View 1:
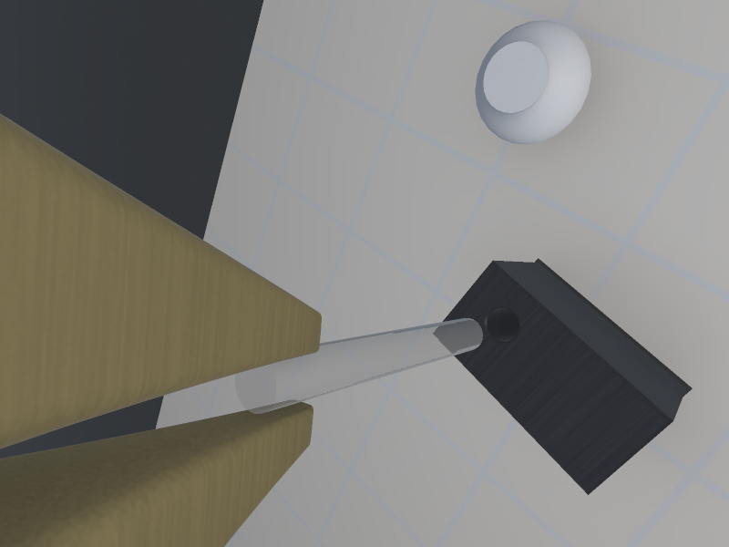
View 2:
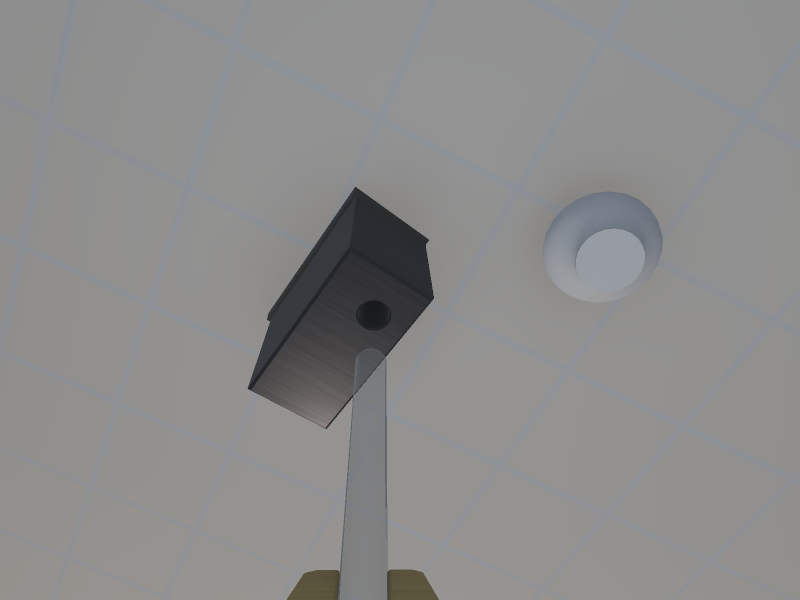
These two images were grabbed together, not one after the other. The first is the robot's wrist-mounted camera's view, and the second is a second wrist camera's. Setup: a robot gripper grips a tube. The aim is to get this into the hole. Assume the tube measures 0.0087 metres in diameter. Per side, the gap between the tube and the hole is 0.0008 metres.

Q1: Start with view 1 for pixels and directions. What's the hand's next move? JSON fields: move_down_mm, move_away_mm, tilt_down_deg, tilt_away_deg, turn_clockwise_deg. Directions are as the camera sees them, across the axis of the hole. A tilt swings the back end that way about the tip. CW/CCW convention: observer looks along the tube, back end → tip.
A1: {"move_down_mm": -0.4, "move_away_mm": 0.0, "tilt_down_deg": 0, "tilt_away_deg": 0, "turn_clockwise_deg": 0}
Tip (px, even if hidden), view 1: (468,333)
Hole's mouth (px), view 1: (502,324)
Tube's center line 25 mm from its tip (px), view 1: (425,344)
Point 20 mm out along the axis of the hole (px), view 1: (476,330)
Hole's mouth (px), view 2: (373,315)
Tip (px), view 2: (371,360)
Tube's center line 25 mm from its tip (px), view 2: (369,417)
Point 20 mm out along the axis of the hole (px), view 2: (372,349)
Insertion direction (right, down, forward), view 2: [-0.02, -0.47, 0.88]
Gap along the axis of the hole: 25.5 mm
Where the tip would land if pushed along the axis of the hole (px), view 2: (372,315)
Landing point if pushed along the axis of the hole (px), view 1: (502,325)
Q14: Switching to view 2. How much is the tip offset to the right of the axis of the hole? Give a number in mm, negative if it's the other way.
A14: -0.3
